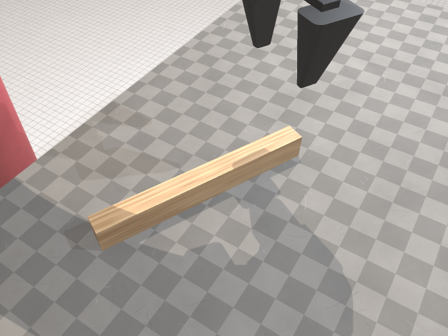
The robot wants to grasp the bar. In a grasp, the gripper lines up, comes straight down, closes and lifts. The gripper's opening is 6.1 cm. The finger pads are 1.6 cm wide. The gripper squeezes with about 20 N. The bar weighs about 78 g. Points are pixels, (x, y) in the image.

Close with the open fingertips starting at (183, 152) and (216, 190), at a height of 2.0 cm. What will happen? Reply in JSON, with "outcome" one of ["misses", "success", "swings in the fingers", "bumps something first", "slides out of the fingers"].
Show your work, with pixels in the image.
Way in: clear.
The fingers overlap it by 0.8 cm from their tips.
Width at the pads: 2.0 cm
Once gripped, the pads press on it head-on.
Weight: about 78 g
Center of mass: (203, 182), 0.2 cm horizontally from the middle of where it's gripped
The pads can hold that.
Answer: {"outcome": "success"}
